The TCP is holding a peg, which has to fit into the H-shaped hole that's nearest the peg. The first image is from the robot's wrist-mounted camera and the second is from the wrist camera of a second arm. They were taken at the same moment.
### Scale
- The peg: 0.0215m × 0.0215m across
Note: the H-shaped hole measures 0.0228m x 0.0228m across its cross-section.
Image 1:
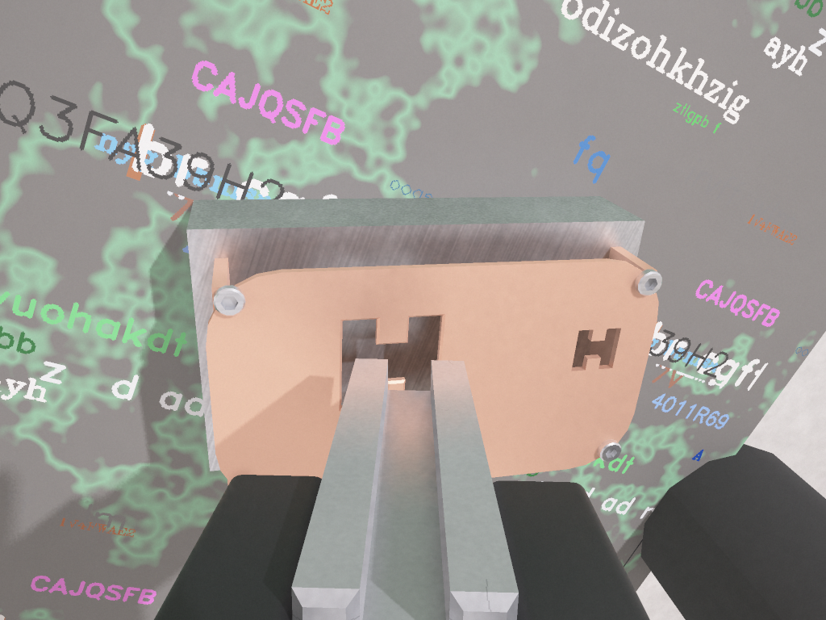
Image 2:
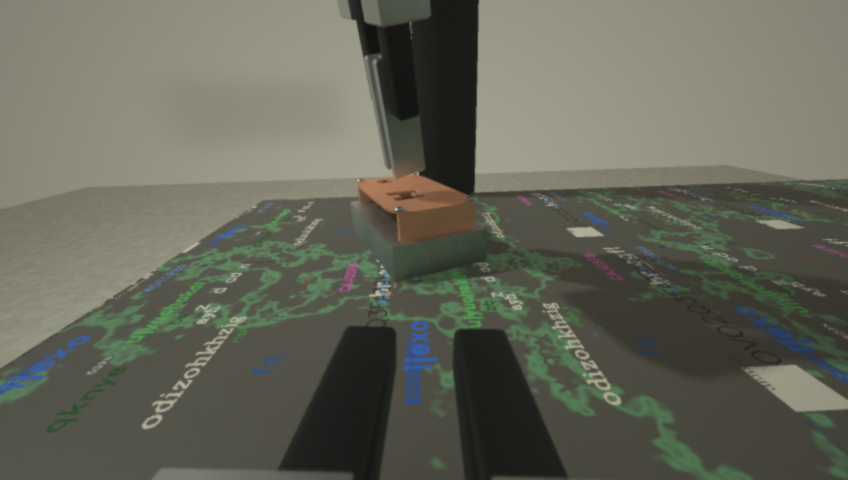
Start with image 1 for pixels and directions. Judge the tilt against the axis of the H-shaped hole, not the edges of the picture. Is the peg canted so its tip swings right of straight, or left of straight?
Right

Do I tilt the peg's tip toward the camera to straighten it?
Yes.

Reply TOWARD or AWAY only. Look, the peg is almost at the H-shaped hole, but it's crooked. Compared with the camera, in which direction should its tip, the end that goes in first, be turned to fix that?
TOWARD
